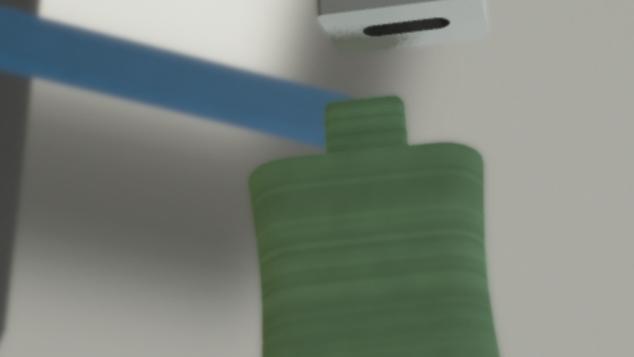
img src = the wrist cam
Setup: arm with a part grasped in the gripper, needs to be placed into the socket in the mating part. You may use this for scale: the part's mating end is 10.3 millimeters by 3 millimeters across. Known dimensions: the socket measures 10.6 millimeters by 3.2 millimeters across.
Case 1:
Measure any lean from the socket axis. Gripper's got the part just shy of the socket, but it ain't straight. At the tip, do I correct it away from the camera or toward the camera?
Toward

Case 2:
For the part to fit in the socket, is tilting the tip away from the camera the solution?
No

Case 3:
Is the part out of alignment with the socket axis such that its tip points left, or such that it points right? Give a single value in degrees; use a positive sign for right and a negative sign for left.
-1

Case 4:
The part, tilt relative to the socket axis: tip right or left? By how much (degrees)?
1° left

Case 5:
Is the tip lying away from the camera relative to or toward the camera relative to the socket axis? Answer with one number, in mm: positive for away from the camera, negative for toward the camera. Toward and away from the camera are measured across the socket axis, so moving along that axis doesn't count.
11.2

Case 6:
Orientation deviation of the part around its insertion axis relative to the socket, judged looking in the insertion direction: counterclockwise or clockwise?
clockwise

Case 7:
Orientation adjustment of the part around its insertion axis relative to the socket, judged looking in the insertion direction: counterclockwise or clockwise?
counterclockwise

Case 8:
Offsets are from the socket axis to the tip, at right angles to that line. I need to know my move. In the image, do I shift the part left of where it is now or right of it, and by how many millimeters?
Right of it, 5.7 mm

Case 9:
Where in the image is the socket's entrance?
(406, 27)

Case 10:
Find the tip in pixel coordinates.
(364, 104)

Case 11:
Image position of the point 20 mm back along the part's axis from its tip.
(374, 240)

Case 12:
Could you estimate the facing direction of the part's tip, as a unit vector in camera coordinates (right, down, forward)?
[-0.11, -0.85, 0.51]

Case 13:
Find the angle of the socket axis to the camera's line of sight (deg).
65

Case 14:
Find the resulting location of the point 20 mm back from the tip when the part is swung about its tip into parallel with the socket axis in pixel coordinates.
(372, 256)

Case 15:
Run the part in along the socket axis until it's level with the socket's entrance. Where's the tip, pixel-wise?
(362, 66)
